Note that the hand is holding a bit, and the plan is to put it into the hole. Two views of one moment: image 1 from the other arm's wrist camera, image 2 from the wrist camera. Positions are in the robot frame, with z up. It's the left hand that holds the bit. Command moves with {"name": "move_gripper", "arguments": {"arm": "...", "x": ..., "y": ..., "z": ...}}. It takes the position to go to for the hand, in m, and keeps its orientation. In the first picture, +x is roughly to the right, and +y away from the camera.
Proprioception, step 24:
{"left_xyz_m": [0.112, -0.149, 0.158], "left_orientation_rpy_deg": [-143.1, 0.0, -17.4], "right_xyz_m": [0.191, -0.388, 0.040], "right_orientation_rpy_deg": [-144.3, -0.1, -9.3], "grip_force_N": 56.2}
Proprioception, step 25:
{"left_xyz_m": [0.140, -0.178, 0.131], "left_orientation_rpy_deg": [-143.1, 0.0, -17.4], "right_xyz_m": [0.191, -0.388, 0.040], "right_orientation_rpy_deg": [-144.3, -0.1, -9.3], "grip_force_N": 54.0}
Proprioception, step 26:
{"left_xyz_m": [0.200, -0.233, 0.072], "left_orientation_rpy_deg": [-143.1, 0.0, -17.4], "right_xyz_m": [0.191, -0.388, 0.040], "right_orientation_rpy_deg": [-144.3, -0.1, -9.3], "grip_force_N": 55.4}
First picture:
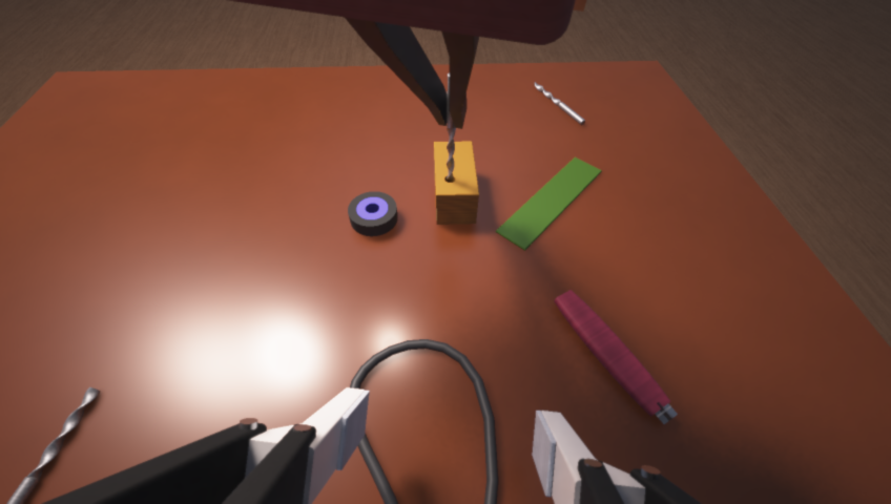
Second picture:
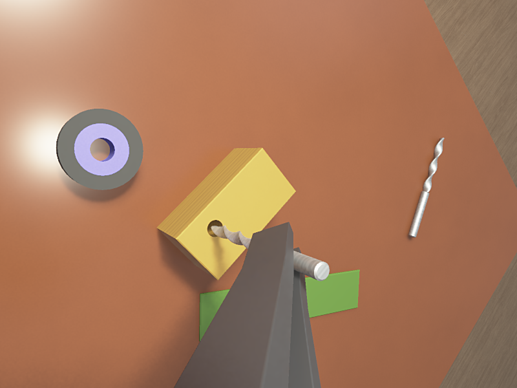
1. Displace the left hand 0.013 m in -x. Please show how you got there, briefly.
Now at [0.200, -0.233, 0.072]
Move by [-0.013, 0.000, 0.000]
x: 0.200 - 0.013 = 0.187
y: -0.233 + 0.000 = -0.233
z: 0.072 + 0.000 = 0.072
=> {"name": "move_gripper", "arguments": {"arm": "left", "x": 0.187, "y": -0.233, "z": 0.072}}
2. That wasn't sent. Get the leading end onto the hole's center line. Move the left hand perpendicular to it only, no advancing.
{"name": "move_gripper", "arguments": {"arm": "left", "x": 0.200, "y": -0.233, "z": 0.072}}
